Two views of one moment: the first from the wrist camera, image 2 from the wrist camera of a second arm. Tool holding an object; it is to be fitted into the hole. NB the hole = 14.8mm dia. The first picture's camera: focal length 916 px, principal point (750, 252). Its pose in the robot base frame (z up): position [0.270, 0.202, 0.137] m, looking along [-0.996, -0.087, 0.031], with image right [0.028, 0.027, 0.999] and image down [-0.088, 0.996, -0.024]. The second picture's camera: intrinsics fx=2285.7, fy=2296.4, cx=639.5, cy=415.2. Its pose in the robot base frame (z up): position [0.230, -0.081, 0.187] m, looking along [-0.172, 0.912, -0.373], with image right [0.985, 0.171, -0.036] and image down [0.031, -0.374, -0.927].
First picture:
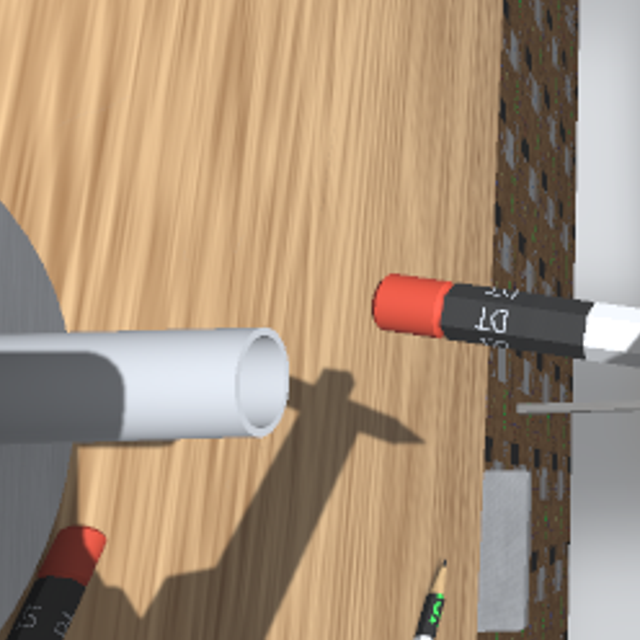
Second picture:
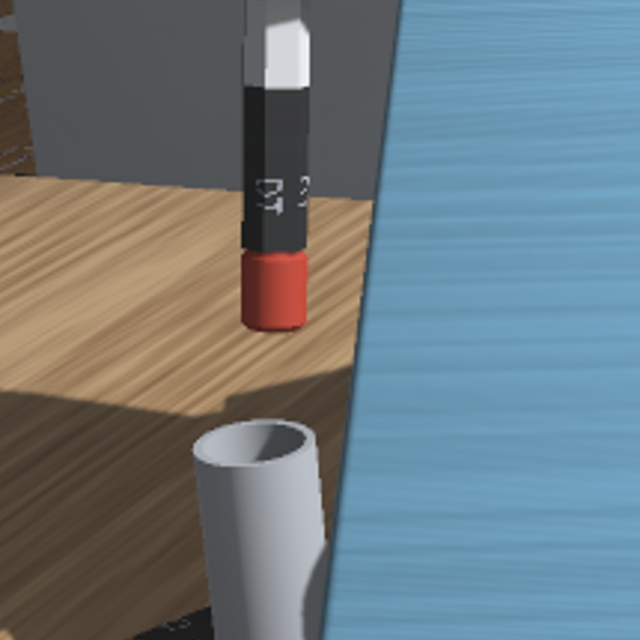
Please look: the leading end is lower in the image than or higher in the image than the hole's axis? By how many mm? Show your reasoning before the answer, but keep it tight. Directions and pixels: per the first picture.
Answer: Leading end at (381, 300), hole at (263, 381)
Gap along the axis ≈ 22.0 mm
Pushed straight in, it lands at (235, 304)
Its miss has a component of 77.7 px toward the top of the picture
Scale that way ≈ 6.44 px/mm
Offset = 77.7 / 6.44 = 12.1 mm
Answer: 12.1 mm higher
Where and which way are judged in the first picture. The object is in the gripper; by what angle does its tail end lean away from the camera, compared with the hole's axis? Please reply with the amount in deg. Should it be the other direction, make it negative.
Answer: -3
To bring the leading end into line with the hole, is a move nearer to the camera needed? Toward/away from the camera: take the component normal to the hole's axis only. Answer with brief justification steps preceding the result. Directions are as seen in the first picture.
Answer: The first picture: leading end at (381, 300), hole at (263, 381)
The second picture: leading end at (273, 328), hole at (254, 442)
Let g be the gap along the axis, d the offset away from the first picture's camera, and s the offset downward in the first picture
s ≈ -12.1 mm
In the first picture it looks 15.5 mm out along the axis: 0.9 g + 0.44 d + 0.02 s = 15.5
In the second picture it looks 4.2 mm across the axis (right is positive): -0.93 d + 0.36 s = 4.2
Solving: g = 22.0 mm, d = -9.2 mm
Answer: no
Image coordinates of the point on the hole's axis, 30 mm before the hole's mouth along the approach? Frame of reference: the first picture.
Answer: (452, 376)
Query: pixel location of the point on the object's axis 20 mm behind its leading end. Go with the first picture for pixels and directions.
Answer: (510, 319)
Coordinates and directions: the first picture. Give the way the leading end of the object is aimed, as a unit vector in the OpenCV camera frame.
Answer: [-0.99, -0.14, 0.04]
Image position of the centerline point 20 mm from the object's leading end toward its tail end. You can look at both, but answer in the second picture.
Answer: (275, 179)
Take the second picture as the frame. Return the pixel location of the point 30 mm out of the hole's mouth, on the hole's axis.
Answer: (232, 242)
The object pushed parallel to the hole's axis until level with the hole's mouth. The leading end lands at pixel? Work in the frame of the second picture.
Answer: (288, 478)
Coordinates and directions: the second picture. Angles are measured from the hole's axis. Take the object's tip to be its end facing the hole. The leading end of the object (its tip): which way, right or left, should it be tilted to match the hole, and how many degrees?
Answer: Right, 6°
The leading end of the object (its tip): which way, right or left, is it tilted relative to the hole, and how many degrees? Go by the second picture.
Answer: Left, 6°
